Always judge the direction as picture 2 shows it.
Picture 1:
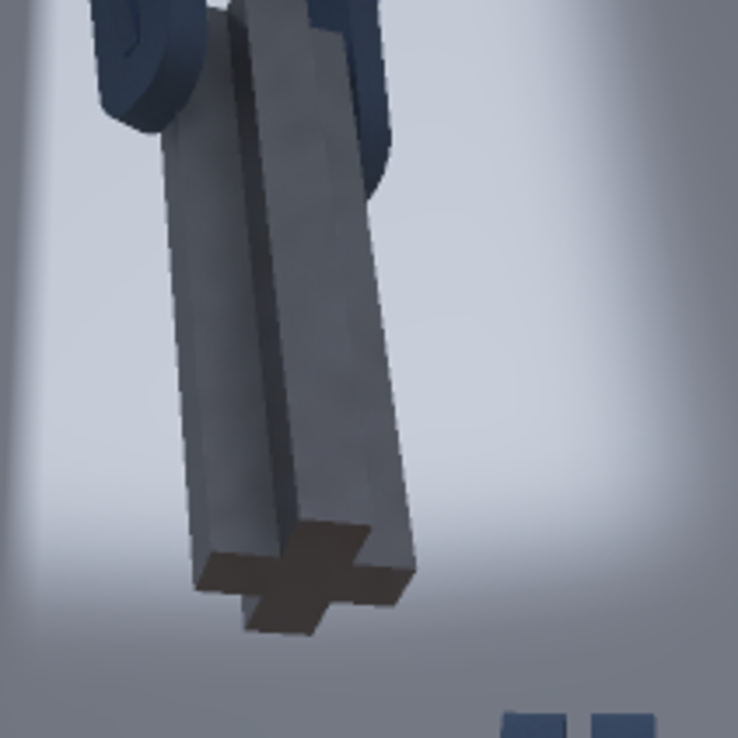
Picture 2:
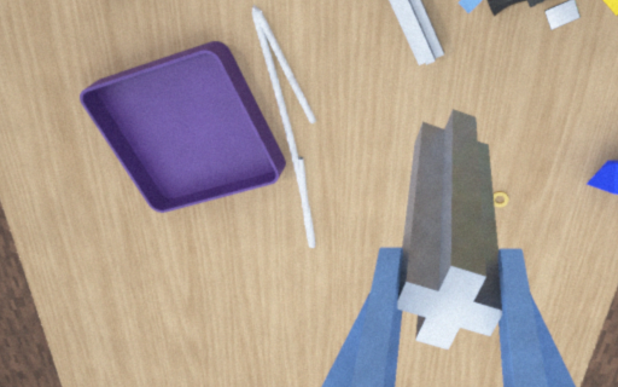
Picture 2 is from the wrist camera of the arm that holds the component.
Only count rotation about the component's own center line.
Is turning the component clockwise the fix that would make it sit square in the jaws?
no
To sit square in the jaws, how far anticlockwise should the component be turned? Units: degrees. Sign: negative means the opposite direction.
+20
